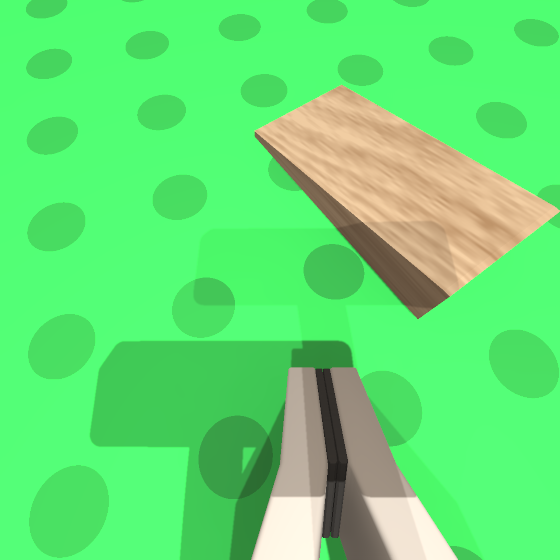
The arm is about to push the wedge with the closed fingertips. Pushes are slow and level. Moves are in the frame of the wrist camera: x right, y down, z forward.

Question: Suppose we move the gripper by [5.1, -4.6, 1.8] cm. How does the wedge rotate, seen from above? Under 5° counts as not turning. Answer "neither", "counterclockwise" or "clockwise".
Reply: counterclockwise
